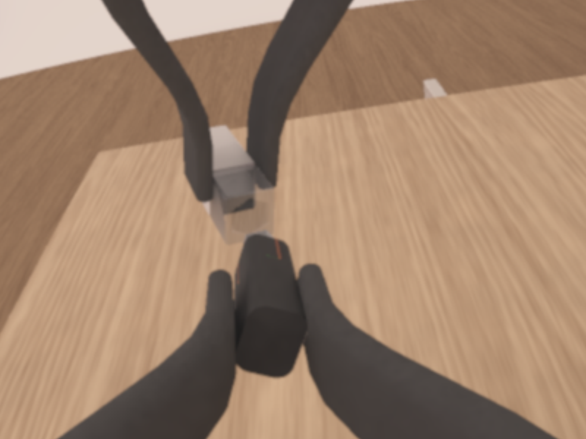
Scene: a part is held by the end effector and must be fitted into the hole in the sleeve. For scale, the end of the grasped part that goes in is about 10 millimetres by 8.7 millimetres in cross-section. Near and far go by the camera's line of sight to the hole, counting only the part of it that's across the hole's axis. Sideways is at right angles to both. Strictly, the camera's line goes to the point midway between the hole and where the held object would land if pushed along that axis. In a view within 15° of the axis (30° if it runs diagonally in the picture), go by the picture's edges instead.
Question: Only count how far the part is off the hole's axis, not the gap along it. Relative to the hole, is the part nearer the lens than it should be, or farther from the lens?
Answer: Nearer
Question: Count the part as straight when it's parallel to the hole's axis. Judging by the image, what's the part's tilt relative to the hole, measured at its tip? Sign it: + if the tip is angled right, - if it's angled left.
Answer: 8°
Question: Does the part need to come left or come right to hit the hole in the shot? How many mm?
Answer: Right, 1.9 mm
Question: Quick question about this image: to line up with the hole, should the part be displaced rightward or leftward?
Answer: It should be displaced rightward.
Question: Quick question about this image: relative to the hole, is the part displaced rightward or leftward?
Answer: It's displaced leftward.
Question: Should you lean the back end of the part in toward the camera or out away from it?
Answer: away
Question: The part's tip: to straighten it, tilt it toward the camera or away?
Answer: Toward, by 25°.
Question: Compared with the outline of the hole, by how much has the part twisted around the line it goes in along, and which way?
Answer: Clockwise, 19°.
